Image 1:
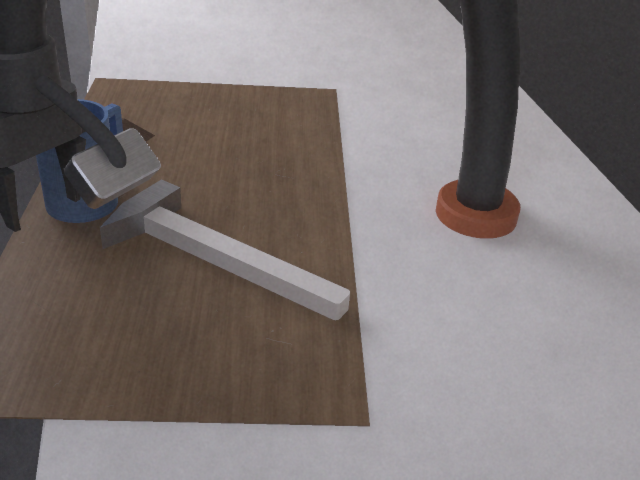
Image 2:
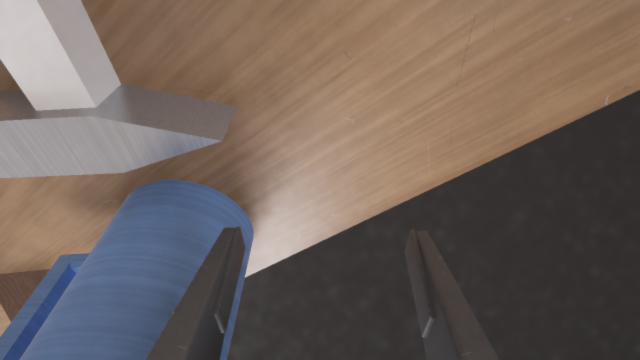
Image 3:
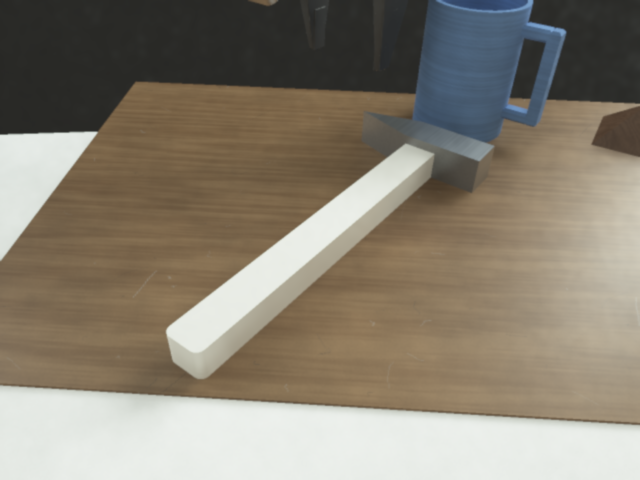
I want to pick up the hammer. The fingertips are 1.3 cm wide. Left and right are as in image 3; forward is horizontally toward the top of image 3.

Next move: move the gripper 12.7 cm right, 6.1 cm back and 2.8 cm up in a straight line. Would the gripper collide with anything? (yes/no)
yes
